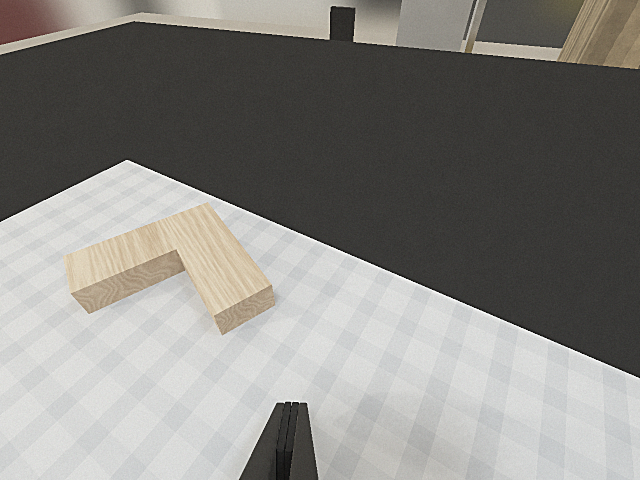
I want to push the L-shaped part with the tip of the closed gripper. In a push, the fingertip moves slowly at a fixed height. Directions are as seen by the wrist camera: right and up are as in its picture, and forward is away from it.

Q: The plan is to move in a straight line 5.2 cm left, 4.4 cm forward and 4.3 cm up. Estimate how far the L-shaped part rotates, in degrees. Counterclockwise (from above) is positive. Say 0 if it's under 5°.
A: 0
